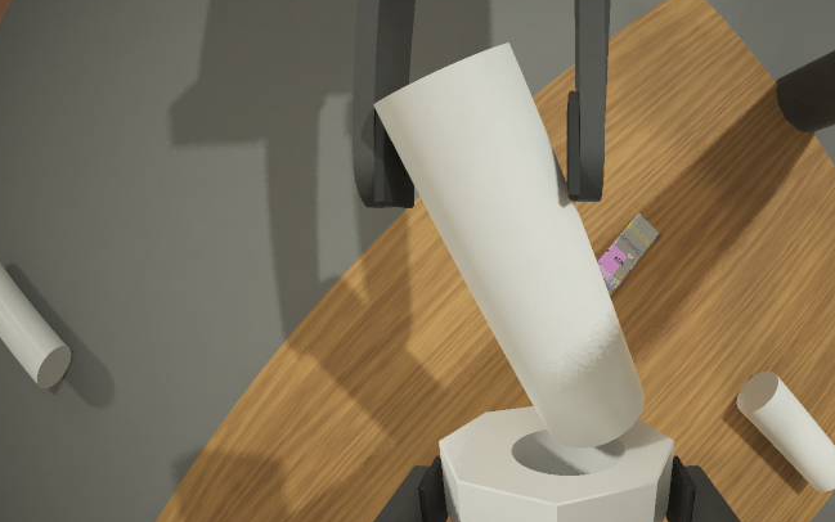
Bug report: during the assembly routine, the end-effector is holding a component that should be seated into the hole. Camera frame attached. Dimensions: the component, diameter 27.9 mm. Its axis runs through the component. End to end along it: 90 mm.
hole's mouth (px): [568, 449]
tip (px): [594, 407]
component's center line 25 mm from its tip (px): [562, 336]
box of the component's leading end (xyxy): [546, 372, 644, 448]
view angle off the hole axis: 65°
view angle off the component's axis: 48°
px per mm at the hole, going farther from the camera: 1.6
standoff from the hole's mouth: 10.2 mm
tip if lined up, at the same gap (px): [568, 413]
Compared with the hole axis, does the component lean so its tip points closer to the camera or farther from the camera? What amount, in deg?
25° farther
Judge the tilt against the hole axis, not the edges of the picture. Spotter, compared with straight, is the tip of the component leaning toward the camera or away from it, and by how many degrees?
Away from the camera, 25°
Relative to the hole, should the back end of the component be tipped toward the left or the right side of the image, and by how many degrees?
Toward the right side, 19 degrees
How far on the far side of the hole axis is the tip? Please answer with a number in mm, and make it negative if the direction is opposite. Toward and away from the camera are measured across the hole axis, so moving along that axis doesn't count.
5.1
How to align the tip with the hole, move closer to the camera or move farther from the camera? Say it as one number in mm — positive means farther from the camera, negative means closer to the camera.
-5.1
